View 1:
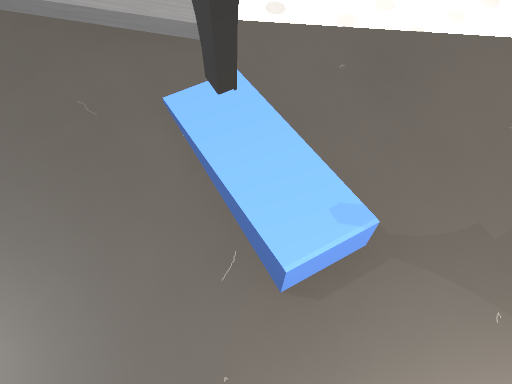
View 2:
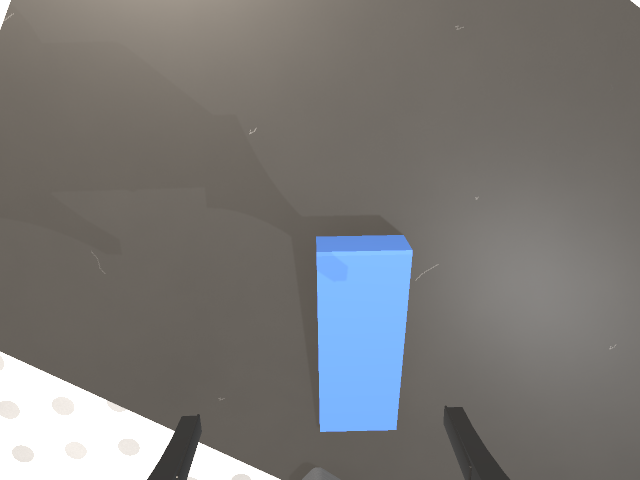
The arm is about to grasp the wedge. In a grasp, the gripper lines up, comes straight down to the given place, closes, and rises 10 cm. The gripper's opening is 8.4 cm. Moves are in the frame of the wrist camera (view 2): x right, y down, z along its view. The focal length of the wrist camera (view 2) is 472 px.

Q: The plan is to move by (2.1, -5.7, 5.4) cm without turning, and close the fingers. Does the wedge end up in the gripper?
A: Yes
